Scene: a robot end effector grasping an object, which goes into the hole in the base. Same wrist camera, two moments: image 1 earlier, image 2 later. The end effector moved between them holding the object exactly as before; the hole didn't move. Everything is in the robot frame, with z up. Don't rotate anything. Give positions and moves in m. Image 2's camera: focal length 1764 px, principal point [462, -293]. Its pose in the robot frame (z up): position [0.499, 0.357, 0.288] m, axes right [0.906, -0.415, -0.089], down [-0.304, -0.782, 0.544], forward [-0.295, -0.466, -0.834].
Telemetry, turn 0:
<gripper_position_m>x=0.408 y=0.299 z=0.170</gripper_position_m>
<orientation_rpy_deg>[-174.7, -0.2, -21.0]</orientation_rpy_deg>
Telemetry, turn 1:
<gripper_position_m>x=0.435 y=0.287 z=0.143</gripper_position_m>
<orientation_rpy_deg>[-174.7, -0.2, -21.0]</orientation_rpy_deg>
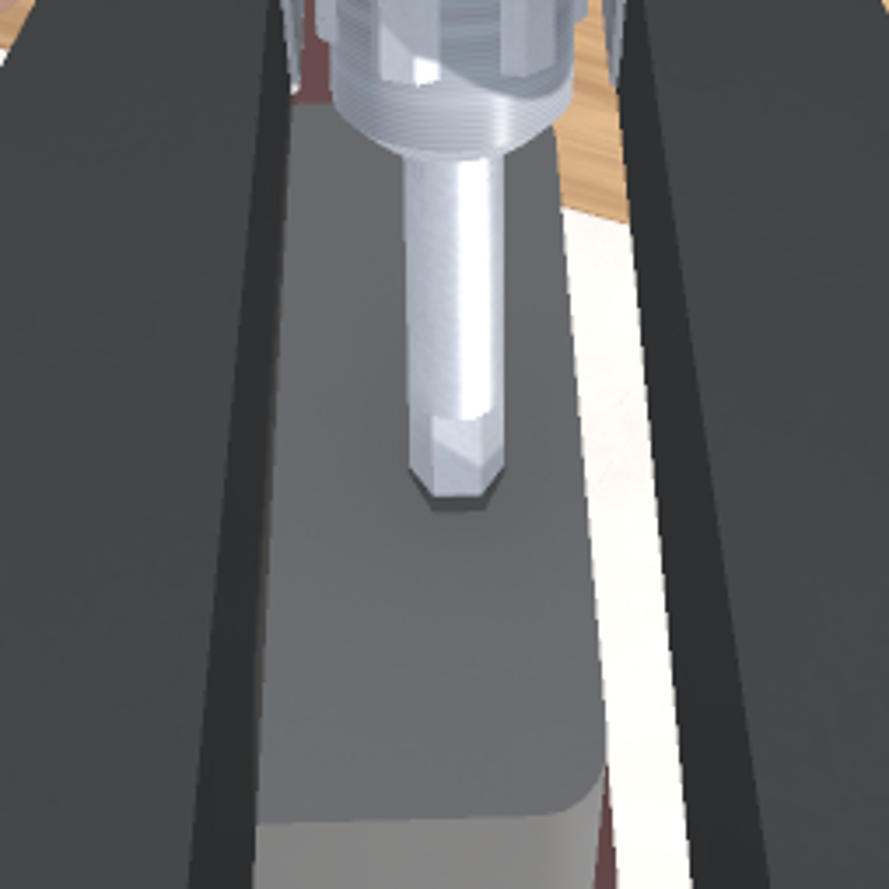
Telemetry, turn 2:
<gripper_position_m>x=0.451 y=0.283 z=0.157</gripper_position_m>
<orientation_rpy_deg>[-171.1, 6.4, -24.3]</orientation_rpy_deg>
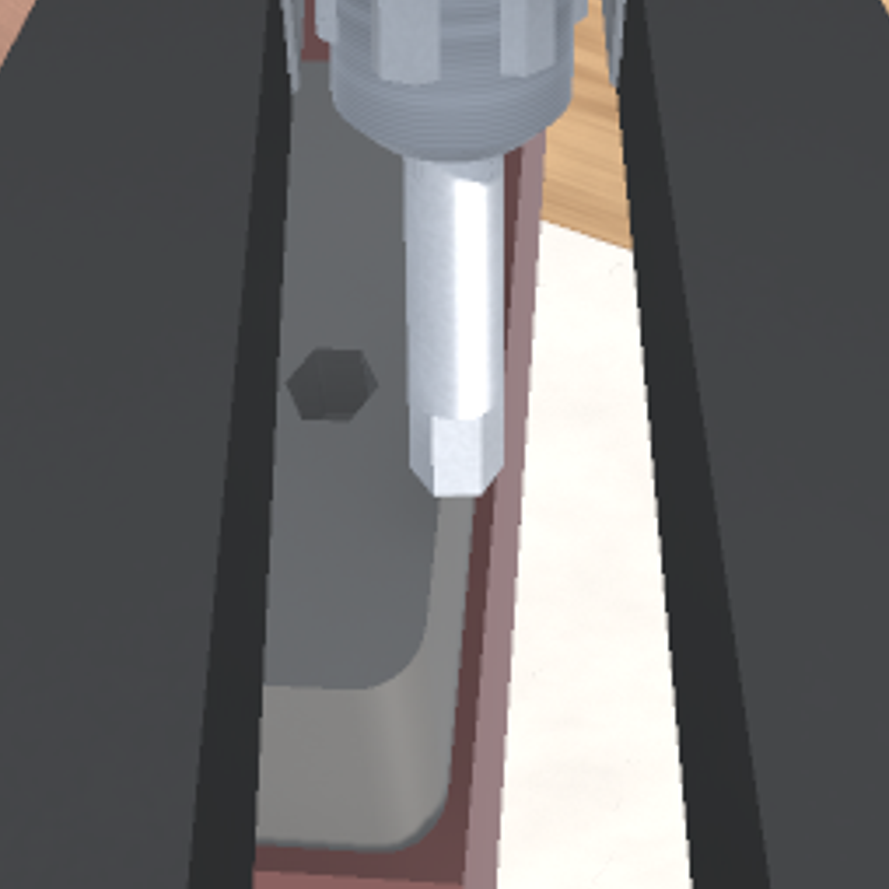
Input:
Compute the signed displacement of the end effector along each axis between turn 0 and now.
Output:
x=0.043 y=-0.016 z=-0.013
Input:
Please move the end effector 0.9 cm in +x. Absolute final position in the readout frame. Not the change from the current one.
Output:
x=0.460 y=0.283 z=0.157
